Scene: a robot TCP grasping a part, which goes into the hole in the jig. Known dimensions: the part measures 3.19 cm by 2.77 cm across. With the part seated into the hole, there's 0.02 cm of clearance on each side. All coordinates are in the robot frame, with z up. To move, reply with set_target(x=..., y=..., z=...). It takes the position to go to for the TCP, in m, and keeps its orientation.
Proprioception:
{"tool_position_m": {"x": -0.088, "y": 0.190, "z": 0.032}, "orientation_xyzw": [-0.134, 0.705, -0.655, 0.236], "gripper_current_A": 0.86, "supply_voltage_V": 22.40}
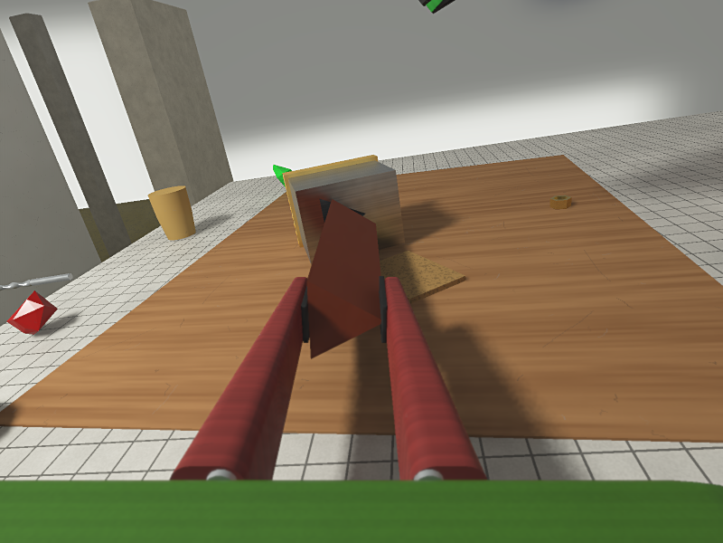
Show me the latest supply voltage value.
22.40 V

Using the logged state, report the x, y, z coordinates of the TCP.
{"x": -0.088, "y": 0.190, "z": 0.032}
